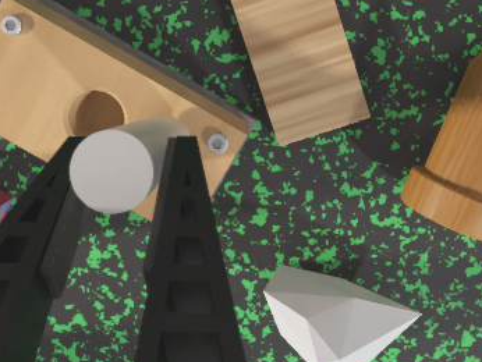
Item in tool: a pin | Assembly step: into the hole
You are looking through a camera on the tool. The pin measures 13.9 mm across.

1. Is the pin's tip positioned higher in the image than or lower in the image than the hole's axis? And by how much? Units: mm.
Lower, 5.0 mm

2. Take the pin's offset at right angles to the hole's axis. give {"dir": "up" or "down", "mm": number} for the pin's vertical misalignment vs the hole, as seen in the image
{"dir": "down", "mm": 5.0}

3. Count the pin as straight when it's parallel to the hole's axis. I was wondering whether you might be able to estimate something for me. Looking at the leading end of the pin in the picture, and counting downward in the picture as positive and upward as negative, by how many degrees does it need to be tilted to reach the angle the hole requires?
-5°

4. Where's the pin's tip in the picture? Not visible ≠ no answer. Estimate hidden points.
(163, 142)

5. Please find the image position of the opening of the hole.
(95, 119)

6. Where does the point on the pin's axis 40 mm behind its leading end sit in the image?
(124, 164)

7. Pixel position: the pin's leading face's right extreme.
(191, 143)

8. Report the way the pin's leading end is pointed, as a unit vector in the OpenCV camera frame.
[0.04, -0.05, 1.00]

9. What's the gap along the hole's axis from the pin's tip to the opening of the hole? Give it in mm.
4.4 mm

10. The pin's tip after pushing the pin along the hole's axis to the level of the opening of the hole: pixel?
(166, 139)
